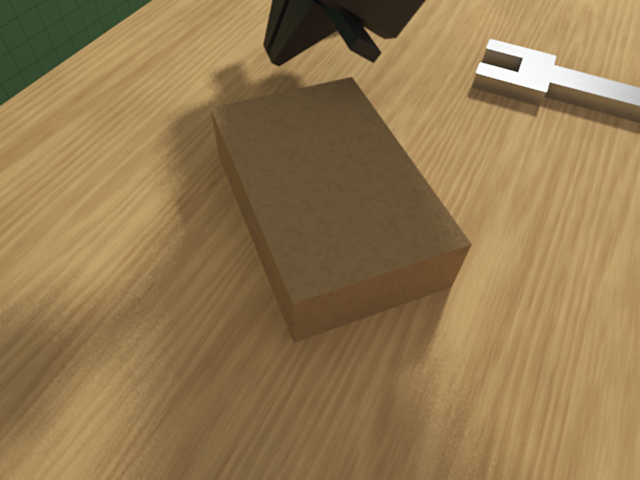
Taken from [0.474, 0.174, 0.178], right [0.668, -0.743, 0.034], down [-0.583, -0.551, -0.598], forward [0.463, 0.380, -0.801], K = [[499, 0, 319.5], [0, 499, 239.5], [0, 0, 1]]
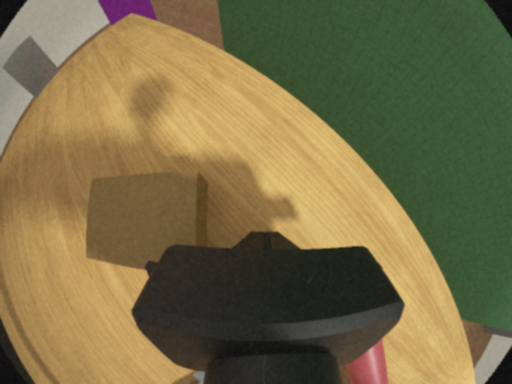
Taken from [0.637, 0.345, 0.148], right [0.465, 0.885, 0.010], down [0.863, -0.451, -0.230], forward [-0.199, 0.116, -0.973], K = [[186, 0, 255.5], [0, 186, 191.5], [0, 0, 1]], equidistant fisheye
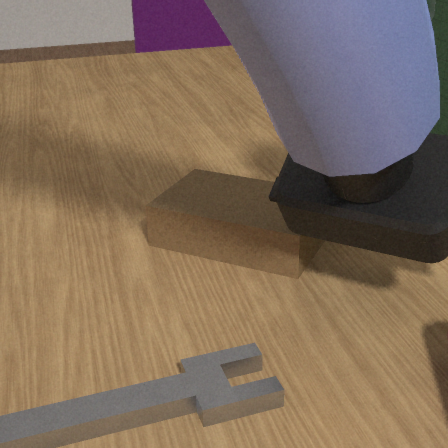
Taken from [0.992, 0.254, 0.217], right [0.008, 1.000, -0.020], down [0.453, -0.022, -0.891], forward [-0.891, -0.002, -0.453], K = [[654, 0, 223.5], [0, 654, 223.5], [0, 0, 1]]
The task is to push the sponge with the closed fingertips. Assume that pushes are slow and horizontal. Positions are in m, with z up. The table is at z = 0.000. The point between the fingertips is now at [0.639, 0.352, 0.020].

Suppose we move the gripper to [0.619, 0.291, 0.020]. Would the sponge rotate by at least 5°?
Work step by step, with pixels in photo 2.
The push goes from [264, 233] to [177, 245].
In photo 2, it goes mostly left.
The center of mass is at [140, 222].
The push's line passes below the center of mass.
Pushing left, below the center of mass, turns it clockwise.
Answer: Yes

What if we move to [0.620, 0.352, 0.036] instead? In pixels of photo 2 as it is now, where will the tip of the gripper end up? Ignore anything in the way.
[251, 205]

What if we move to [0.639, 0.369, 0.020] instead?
[286, 221]
